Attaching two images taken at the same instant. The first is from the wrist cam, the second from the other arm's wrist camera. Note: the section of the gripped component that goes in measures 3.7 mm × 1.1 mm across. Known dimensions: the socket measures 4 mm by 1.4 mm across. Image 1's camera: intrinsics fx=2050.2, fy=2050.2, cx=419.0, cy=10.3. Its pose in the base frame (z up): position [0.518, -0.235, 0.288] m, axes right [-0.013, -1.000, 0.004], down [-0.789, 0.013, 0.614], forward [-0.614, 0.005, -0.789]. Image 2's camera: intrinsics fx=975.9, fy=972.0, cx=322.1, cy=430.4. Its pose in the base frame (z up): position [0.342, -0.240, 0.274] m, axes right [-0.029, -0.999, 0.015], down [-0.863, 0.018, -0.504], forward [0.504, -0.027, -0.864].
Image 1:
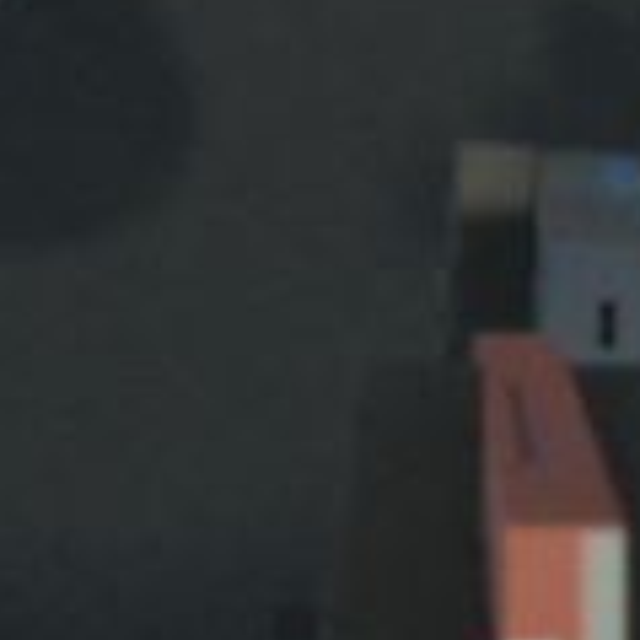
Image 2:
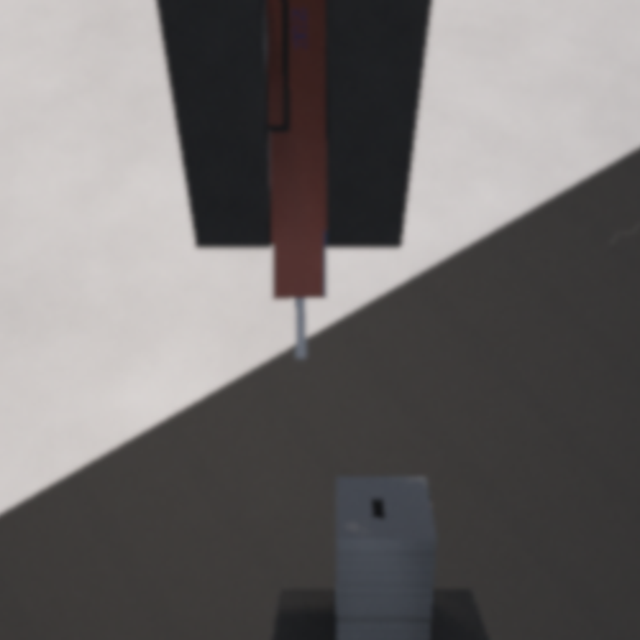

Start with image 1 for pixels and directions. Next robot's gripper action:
Swing the gripped component's rear end 6.7° away from the viewer, pivoting on its tip. Shift the gripped component 8.3 mm to the right and 4.0 mm away from the viewer. Then guide it straight in.

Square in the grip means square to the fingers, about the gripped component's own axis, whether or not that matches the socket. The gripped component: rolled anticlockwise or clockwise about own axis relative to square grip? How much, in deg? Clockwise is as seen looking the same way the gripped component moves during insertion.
Hard to tell from this view: somewhere between 8.0° clockwise and 22.0° anticlockwise. I'd look again from closer, or from another side.
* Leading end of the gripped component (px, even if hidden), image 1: [510, 373]
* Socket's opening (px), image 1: [607, 324]
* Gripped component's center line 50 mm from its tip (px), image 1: [554, 574]
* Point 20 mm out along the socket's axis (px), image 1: [631, 403]
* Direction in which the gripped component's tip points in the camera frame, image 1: [0.00, -0.02, 1.00]
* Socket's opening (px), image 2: [378, 508]
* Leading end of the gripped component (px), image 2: [300, 353]
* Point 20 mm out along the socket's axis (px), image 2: [383, 356]
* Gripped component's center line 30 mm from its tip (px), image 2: [297, 64]
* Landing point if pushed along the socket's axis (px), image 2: [303, 499]
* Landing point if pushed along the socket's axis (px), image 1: [500, 299]
